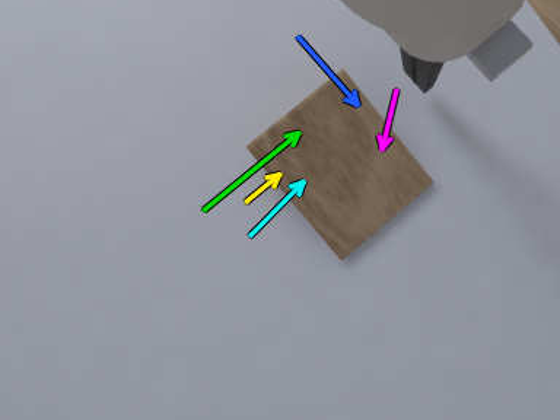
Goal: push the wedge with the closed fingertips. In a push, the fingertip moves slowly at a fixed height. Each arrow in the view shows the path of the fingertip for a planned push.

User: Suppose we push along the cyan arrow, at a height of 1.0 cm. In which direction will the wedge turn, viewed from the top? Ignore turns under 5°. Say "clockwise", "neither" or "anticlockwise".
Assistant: neither
